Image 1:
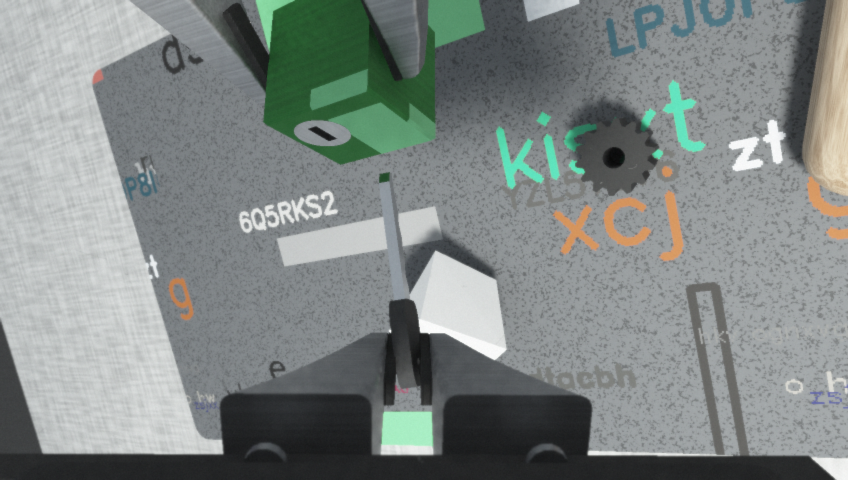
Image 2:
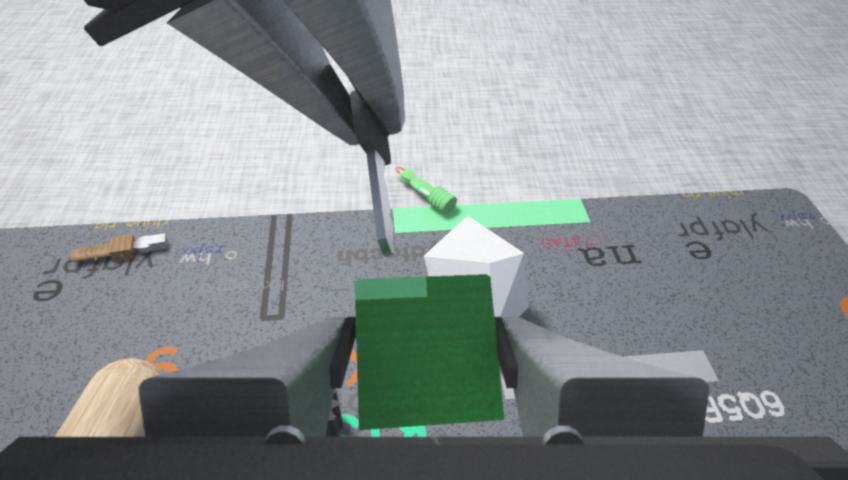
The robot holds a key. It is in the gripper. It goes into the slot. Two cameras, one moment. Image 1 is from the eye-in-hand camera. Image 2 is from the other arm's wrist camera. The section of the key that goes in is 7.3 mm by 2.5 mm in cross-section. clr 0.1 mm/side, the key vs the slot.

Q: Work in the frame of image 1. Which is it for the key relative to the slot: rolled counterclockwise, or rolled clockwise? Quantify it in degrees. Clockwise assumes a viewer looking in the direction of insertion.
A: Clockwise, 23 degrees
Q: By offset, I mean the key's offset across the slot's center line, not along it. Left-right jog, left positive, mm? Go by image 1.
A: 15.1 mm
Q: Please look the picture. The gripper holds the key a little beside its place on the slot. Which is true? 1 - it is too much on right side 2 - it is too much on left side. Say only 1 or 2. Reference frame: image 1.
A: 1
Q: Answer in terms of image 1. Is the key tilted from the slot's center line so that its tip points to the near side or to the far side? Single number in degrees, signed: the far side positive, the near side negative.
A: -4
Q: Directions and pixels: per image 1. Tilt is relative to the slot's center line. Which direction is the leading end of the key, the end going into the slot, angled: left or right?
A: left
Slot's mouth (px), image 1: (322, 133)
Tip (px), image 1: (385, 174)
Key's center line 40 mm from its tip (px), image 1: (408, 346)
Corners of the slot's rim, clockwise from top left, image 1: (307, 128), (316, 125), (337, 138), (328, 141)
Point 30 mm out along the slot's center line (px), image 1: (315, 256)
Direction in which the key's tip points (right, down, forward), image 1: [-0.14, -0.97, 0.18]
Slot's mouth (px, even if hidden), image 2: (443, 284)
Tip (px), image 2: (388, 254)
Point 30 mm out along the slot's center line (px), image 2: (435, 167)
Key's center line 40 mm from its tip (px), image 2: (371, 126)
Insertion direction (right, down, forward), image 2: [0.06, 0.96, -0.27]
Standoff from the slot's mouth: 0.99 cm
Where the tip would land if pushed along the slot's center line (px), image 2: (390, 292)
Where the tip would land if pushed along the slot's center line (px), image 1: (386, 135)
